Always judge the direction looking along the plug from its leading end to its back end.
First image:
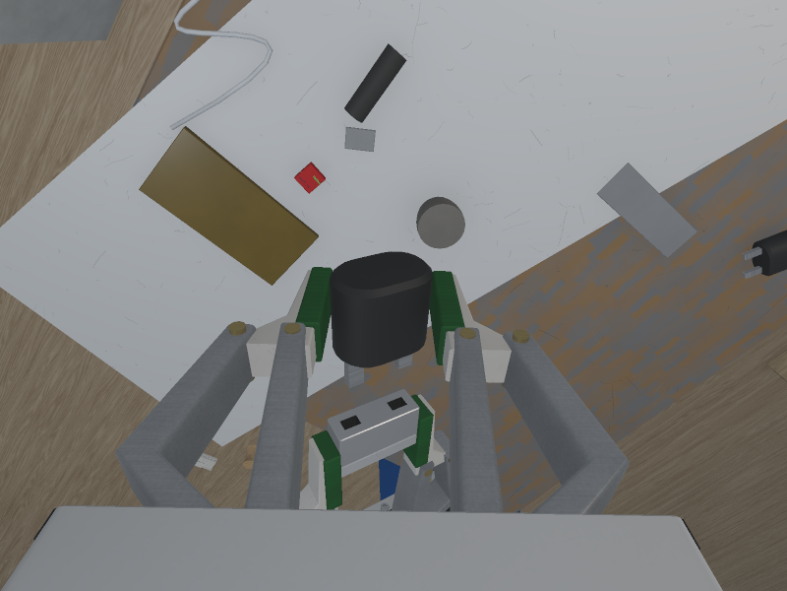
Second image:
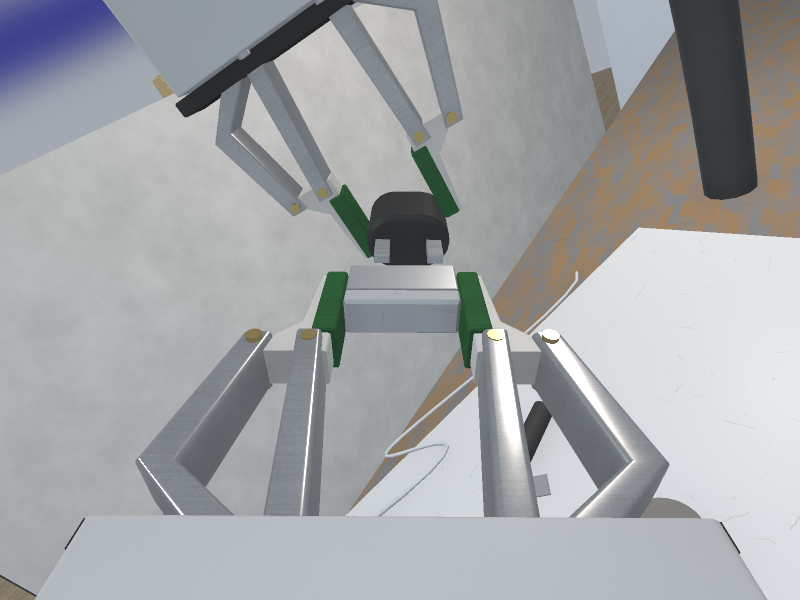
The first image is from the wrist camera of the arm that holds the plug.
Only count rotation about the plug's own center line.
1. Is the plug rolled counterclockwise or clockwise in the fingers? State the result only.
clockwise
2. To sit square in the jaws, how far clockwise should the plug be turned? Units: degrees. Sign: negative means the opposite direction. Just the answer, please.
-30
